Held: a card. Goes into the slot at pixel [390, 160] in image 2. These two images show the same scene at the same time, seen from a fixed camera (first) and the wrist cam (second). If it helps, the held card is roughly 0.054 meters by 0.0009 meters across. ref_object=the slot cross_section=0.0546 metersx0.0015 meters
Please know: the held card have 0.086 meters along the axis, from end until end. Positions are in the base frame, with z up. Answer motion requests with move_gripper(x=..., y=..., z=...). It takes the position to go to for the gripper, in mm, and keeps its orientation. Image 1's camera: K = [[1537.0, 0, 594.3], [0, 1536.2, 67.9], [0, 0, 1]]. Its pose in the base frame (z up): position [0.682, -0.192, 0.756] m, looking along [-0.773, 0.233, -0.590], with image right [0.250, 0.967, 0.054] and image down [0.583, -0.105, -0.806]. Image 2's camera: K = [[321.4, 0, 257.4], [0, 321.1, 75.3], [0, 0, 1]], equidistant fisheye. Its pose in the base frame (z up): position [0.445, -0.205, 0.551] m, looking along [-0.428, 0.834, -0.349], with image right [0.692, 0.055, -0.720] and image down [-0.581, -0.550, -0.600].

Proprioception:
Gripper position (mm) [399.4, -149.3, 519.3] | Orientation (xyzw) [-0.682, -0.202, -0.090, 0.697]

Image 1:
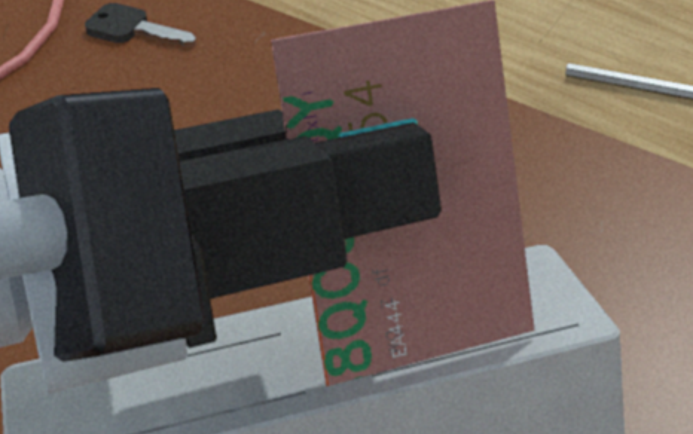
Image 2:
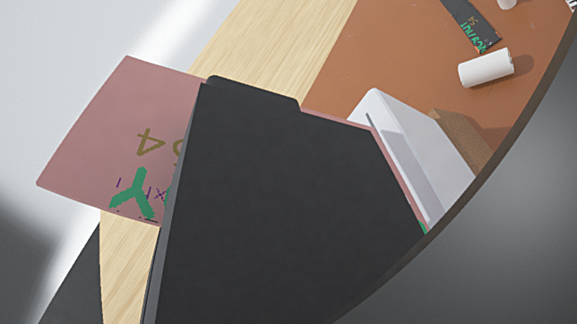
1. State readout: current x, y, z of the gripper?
[399.4, -149.3, 519.3]
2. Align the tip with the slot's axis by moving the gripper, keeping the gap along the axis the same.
move_gripper(x=395.8, y=-137.6, z=518.7)
